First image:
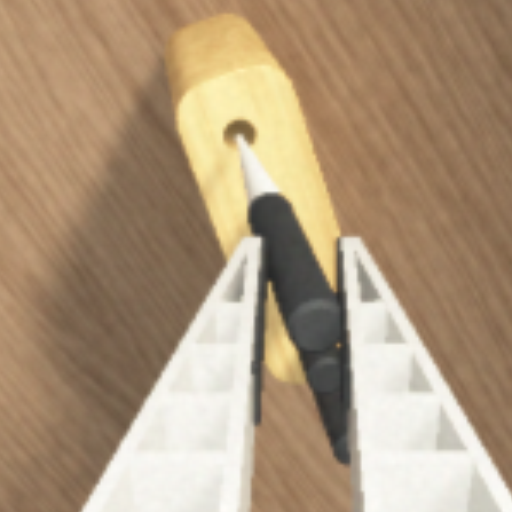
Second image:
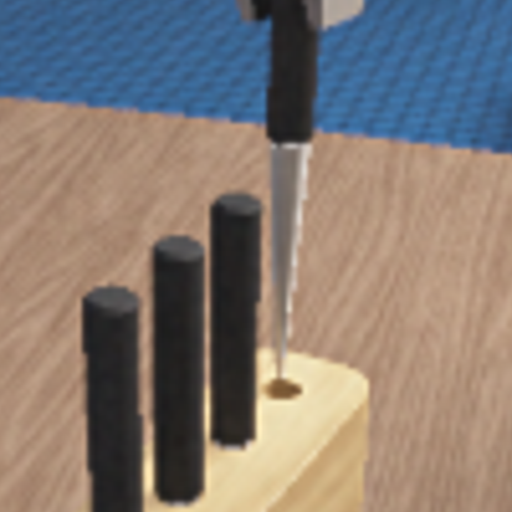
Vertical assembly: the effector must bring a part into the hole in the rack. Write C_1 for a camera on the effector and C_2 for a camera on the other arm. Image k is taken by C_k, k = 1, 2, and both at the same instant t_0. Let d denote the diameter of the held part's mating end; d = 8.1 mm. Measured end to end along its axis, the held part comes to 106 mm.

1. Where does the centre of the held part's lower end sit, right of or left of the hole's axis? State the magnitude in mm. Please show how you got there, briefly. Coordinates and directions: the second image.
Tip at [279, 378], hole at [280, 389]
Gap along the axis ≈ 2.6 mm
Pushed straight in, it lands at [279, 388]
Its miss has a component of 1.8 px left
Scale that way ≈ 4.69 px/mm
Offset = 1.8 / 4.69 = 0.4 mm
So: 0.4 mm left
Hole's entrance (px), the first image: [239, 135]
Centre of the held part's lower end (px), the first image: [238, 137]
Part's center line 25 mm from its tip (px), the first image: [251, 168]
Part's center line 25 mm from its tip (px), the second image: [283, 272]
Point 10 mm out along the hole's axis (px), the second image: [282, 348]
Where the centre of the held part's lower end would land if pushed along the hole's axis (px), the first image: [237, 135]
